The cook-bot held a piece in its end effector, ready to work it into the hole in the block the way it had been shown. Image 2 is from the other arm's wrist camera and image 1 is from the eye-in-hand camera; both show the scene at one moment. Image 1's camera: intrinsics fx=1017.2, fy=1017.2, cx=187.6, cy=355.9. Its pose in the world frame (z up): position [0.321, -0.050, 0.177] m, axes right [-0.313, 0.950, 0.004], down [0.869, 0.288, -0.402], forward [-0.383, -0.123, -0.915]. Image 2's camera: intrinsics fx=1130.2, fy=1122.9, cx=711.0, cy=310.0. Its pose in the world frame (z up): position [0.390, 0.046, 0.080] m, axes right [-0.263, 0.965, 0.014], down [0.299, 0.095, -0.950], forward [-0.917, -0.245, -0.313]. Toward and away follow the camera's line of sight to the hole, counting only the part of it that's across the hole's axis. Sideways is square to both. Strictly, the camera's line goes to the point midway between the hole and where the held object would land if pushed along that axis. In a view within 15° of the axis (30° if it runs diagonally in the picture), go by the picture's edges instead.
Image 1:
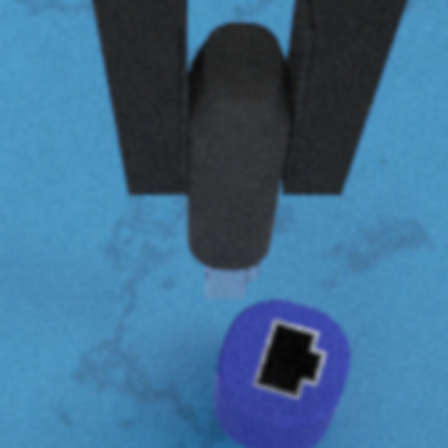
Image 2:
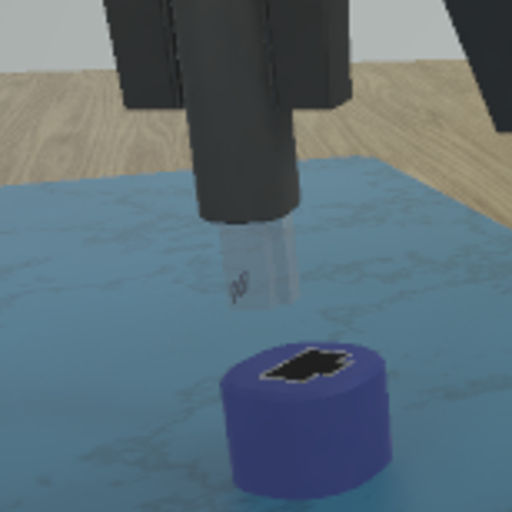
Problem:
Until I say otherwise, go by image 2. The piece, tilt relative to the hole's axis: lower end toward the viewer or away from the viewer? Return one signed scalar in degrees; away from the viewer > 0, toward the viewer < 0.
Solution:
0
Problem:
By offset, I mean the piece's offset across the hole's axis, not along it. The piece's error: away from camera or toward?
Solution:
Away from the camera.
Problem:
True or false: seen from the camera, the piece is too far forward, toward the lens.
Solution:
False
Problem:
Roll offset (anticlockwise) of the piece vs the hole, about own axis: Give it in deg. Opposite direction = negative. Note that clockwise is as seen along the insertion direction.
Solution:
18
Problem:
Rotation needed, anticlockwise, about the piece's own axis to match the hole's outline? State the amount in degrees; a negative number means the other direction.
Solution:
-18
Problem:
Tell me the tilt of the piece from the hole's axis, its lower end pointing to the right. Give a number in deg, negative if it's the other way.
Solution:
0
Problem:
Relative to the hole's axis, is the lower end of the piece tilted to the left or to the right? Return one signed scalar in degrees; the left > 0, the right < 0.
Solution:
0
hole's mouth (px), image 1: [286, 358]
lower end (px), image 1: [224, 268]
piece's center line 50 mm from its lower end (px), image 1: [241, 79]
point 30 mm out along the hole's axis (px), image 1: [305, 275]
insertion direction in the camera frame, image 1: [0.00, 0.40, 0.92]
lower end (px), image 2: [262, 300]
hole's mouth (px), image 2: [306, 365]
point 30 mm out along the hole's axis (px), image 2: [286, 173]
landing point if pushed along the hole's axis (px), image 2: [266, 334]
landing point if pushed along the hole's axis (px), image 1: [223, 284]
